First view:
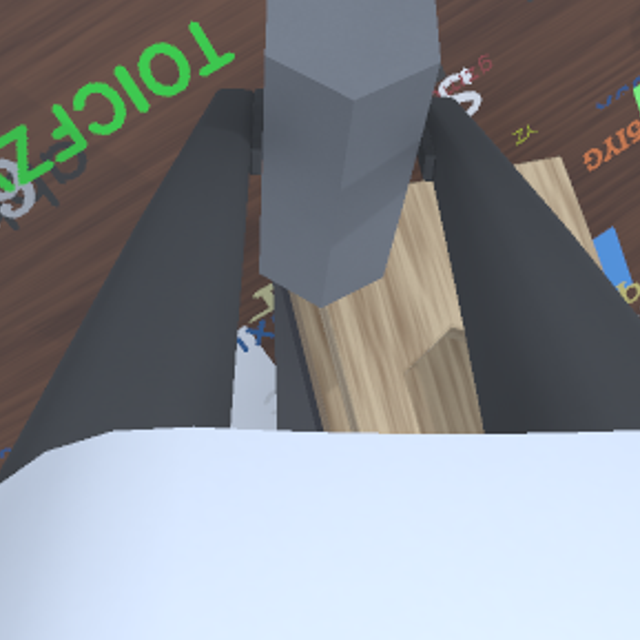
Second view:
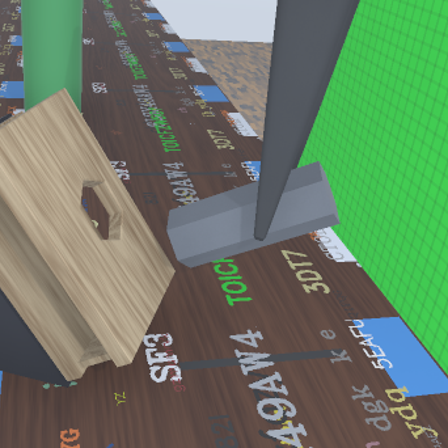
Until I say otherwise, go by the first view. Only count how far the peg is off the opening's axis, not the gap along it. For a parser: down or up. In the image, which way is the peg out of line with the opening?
up
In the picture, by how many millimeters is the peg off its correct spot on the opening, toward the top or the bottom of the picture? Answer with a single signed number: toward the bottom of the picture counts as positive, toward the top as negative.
-29.2 mm
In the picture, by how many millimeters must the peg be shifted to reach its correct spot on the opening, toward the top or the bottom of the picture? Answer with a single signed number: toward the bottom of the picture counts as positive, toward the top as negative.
+29.2 mm
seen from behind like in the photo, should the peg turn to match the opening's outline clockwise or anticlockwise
anticlockwise
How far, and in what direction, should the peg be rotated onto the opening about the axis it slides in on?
15 degrees counterclockwise
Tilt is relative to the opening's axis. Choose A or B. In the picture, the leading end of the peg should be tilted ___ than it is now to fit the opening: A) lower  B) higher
B
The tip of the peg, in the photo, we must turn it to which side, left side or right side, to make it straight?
left
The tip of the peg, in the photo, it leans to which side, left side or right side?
right
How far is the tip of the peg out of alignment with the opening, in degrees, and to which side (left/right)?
6 degrees, right
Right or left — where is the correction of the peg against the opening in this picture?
Right
